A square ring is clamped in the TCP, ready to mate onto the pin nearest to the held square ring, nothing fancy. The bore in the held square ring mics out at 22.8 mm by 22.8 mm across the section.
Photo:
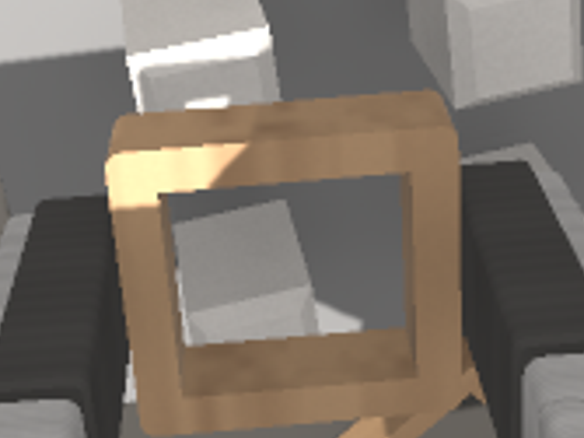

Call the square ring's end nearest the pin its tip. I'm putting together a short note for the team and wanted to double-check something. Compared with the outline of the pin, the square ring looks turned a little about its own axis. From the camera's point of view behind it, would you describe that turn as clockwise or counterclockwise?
Clockwise

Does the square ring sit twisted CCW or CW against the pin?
It sits twisted 4.8° CW.

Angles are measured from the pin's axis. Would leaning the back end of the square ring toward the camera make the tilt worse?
Yes

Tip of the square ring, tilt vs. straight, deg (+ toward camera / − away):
-4.2°

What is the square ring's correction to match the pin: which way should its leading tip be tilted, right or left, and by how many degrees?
Left, 6.6 degrees

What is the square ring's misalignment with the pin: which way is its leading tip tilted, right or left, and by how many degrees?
Right, 6.6 degrees

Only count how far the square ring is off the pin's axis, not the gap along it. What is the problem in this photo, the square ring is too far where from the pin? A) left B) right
B

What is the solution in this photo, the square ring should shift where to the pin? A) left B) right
A

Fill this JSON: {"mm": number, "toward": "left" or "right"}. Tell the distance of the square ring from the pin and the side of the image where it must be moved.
{"mm": 4, "toward": "left"}

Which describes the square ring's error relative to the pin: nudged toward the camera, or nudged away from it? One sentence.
It's nudged away from the camera.
